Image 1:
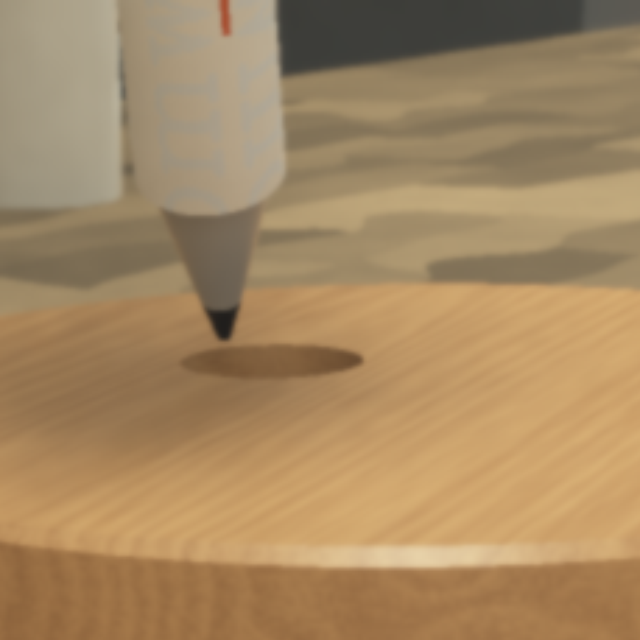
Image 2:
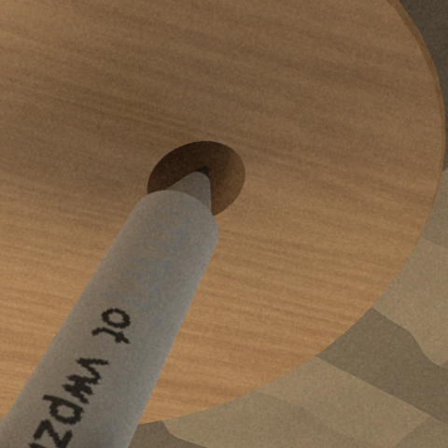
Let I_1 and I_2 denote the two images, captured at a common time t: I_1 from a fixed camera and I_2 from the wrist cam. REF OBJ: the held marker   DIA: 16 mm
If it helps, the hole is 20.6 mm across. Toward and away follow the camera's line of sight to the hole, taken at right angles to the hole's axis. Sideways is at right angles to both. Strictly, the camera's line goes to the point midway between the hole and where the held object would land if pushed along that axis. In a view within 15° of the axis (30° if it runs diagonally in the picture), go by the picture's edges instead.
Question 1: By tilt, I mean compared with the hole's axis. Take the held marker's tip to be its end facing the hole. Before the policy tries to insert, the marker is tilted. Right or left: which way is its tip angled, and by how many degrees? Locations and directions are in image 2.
Right, 24 degrees
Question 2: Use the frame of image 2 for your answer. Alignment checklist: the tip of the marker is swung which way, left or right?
right
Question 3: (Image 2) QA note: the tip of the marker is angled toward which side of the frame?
Right
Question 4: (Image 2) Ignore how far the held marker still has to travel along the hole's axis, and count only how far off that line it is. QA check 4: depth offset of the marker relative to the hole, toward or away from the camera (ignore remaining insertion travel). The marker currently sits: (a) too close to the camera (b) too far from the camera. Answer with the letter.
a
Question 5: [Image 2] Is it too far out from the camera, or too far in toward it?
Too far in toward the camera, 4.5 mm.
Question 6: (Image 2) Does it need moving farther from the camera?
Yes.
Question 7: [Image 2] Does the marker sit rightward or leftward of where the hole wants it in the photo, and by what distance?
Rightward, 2.8 mm
